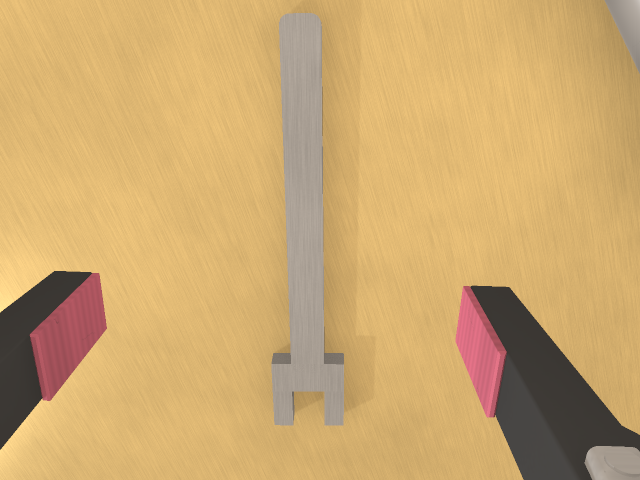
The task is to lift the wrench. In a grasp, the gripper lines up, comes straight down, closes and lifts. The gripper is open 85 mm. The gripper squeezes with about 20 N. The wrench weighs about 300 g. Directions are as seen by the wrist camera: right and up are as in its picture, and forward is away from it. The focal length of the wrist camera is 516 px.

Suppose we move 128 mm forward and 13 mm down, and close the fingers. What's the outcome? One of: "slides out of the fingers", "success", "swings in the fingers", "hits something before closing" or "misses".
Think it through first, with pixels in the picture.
Open fingertips: (212, 297) and (386, 303)
Their height above the table: 6 mm
Way in: clear.
The fingers overlap it by 3 mm from their tips.
Width at the pads: 16 mm
Once gripped, the pads press on it head-on.
Weight: about 300 g
Center of mass: (306, 264), 18 mm horizontally from the middle of where it's gripped
The pads can hold that.
Answer: success
